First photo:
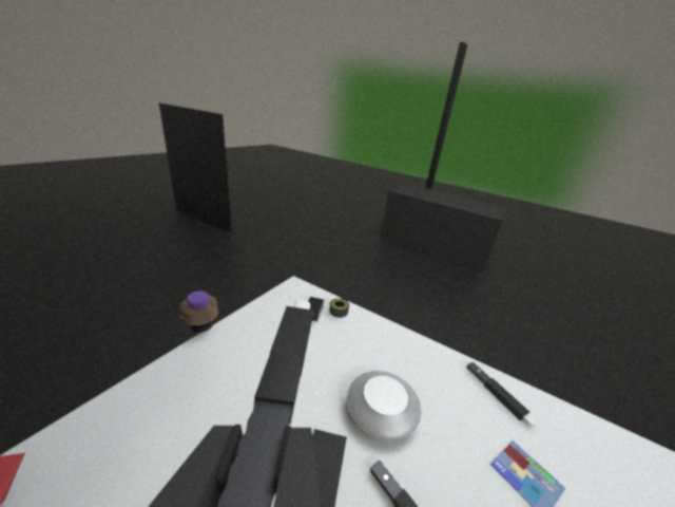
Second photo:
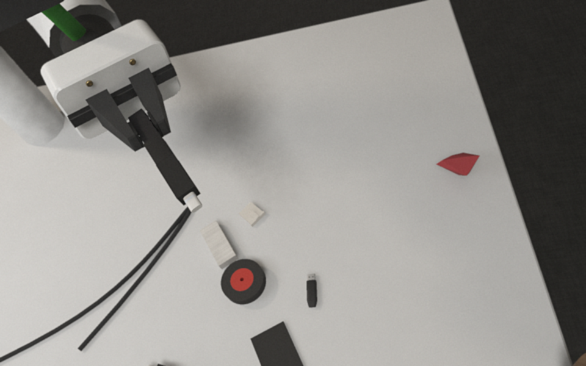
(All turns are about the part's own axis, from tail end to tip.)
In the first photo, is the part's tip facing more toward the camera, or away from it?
away

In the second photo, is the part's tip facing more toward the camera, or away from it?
toward

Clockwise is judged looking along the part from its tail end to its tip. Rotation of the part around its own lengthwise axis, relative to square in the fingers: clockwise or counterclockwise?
clockwise

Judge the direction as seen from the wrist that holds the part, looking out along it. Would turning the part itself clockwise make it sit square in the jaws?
no
